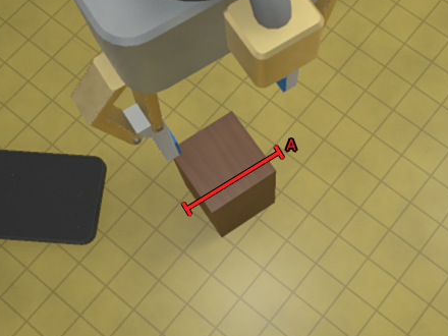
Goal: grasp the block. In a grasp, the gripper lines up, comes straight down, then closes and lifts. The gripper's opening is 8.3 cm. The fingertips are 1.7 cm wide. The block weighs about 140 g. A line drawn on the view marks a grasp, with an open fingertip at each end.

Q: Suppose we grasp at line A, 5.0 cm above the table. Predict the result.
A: It's held firmly, and lifts cleanly.
